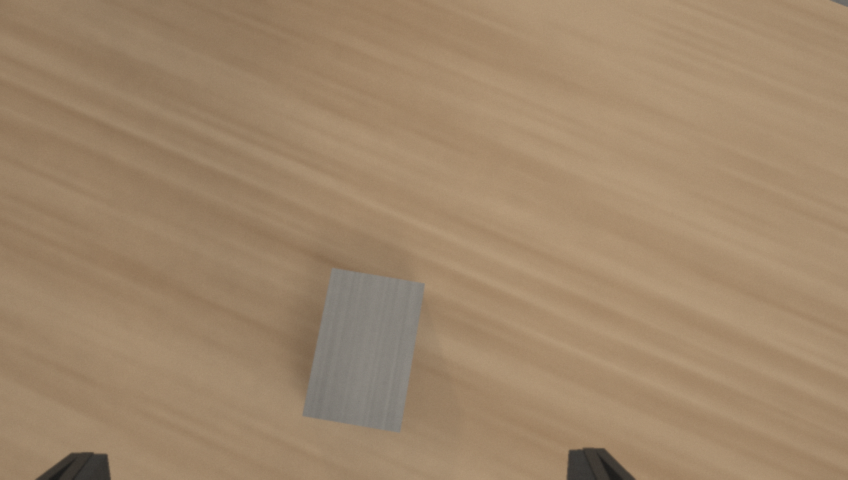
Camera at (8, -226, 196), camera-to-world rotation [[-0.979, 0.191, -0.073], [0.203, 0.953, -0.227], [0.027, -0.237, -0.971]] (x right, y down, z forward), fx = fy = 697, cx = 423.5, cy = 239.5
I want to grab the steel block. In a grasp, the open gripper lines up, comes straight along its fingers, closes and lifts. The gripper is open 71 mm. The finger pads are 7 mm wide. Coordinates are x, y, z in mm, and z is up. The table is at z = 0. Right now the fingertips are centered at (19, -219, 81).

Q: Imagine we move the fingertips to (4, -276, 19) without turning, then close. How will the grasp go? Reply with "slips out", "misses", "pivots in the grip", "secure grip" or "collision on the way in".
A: misses
